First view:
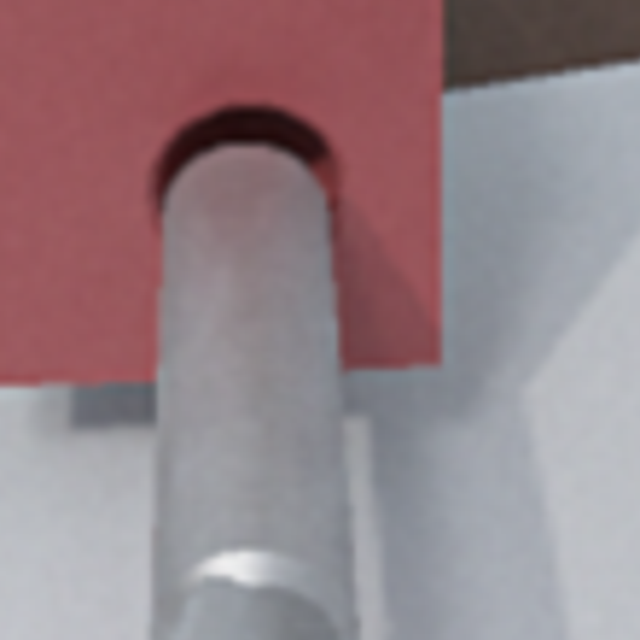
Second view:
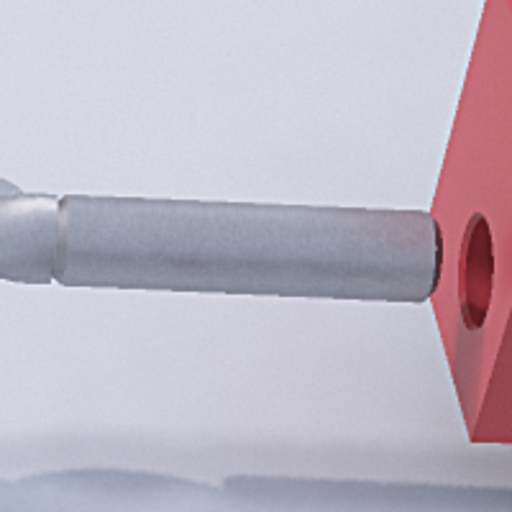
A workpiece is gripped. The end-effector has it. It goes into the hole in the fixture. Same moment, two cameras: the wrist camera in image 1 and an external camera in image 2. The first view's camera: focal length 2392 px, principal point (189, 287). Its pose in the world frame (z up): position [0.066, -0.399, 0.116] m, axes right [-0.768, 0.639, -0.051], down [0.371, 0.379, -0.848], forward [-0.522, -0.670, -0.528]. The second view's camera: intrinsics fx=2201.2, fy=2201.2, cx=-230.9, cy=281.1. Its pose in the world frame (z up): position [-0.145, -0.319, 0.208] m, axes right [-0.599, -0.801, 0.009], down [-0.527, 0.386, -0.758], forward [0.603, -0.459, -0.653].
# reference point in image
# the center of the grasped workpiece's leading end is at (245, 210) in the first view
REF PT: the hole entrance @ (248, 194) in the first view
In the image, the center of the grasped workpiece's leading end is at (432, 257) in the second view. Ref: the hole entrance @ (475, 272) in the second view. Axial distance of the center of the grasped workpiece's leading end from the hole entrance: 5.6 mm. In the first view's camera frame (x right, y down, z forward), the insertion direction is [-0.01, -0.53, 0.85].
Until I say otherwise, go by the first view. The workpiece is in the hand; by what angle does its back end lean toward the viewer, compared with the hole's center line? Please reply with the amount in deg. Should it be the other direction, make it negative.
0
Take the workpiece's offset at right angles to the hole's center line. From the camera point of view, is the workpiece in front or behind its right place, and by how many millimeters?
In front, 2 mm
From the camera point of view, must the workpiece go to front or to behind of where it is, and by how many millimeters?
To behind, 2 mm
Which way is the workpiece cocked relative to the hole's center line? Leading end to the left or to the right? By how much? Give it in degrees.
1° right
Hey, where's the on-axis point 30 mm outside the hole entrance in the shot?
(262, 433)
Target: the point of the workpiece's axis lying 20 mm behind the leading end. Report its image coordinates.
(248, 368)
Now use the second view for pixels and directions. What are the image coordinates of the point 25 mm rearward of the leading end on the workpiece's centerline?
(231, 247)
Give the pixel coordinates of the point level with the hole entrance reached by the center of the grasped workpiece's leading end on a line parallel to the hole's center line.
(478, 258)
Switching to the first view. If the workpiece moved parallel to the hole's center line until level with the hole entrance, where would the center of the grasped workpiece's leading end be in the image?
(243, 171)
